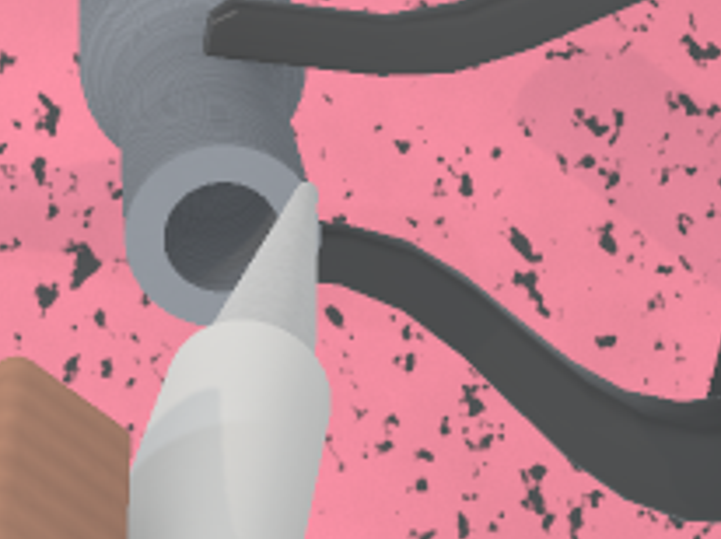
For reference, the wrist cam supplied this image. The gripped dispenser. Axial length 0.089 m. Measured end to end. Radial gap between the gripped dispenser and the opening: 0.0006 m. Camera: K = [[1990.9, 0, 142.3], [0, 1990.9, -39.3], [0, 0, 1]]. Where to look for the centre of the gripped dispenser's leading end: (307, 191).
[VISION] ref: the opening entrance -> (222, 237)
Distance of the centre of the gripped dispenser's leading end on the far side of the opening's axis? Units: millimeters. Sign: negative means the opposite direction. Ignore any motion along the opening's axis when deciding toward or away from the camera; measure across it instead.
-3.1
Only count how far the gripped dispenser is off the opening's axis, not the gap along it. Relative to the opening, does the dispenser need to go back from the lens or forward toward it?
Back from the lens, 3.1 mm.
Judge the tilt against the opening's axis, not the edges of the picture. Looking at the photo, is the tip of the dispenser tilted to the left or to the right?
To the right.
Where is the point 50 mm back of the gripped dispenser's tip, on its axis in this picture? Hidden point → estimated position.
(217, 501)
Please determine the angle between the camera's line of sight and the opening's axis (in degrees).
23°
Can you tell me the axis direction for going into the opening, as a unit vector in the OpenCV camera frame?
[-0.03, -0.26, 0.96]
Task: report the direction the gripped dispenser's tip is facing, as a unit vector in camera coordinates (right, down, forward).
[0.19, -0.28, 0.94]
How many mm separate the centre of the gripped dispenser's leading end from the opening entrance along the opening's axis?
1.5 mm
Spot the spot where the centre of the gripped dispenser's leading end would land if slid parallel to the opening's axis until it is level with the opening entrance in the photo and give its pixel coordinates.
(305, 184)
